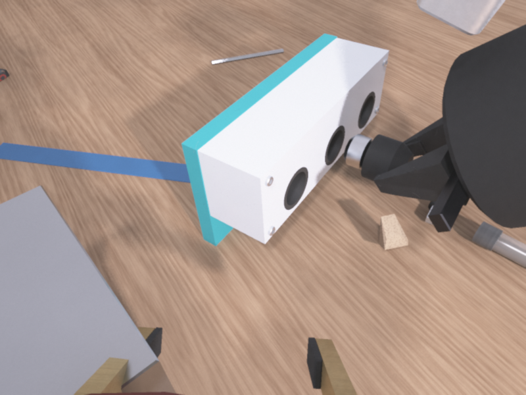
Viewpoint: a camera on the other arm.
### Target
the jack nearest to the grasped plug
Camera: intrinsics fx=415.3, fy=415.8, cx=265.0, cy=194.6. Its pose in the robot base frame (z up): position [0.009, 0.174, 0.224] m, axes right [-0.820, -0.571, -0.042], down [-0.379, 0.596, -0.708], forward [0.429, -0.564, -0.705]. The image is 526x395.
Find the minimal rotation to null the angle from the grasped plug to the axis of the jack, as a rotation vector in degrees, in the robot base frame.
[0, 0, 0]

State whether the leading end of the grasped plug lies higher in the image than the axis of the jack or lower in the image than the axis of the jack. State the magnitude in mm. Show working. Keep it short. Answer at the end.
Tip at (349, 147), jack at (335, 145)
Gap along the axis ≈ 8.8 mm
Pushed straight in, it lands at (335, 142)
Its miss has a component of 2.8 px up in the image
Scale that way ≈ 1.71 px/mm
Offset = 2.8 / 1.71 = 1.6 mm
=> higher, 1.6 mm

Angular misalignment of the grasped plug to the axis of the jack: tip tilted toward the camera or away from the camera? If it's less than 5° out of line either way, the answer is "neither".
neither

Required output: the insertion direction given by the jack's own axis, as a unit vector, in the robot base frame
[1.00, 0.00, 0.00]

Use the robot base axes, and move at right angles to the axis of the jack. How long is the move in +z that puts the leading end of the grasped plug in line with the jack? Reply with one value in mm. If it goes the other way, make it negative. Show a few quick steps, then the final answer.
Move down in the image ≈ 1.6 mm, along [0.00, 0.65, -0.76]
Move away from the camera ≈ 0.6 mm, along [0.00, -0.76, -0.65]
z: 1.6 × -0.76 + 0.6 × -0.65 = -1.6 mm
=> -1.6

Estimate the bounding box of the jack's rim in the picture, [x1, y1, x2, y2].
[327, 129, 342, 161]

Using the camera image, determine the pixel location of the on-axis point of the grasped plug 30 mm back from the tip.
(398, 165)

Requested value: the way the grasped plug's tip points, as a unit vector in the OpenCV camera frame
[-0.82, -0.38, 0.43]

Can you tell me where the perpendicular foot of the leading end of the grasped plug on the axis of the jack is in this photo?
(348, 150)
